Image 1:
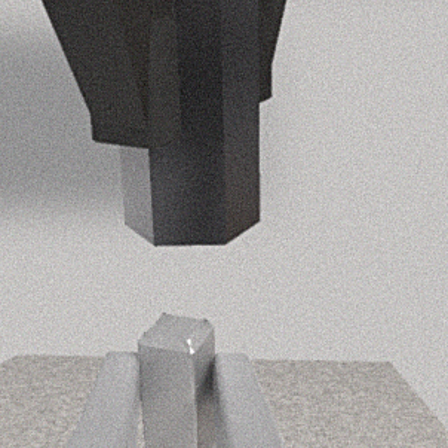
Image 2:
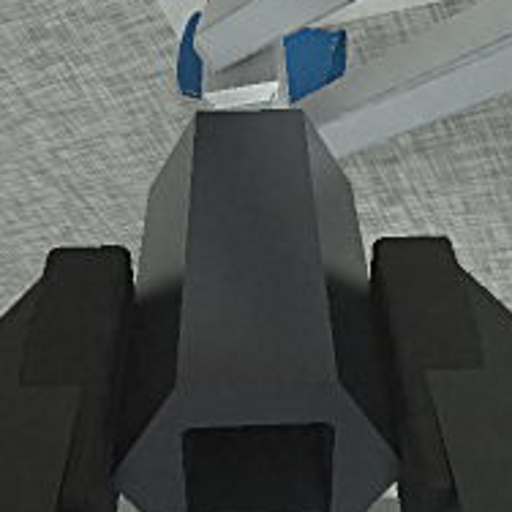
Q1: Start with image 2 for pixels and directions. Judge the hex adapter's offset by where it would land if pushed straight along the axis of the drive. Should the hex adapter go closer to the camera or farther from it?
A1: Farther

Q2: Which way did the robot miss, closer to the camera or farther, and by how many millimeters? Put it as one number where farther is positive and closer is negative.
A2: -5.0 mm

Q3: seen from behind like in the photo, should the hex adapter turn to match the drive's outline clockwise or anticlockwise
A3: anticlockwise
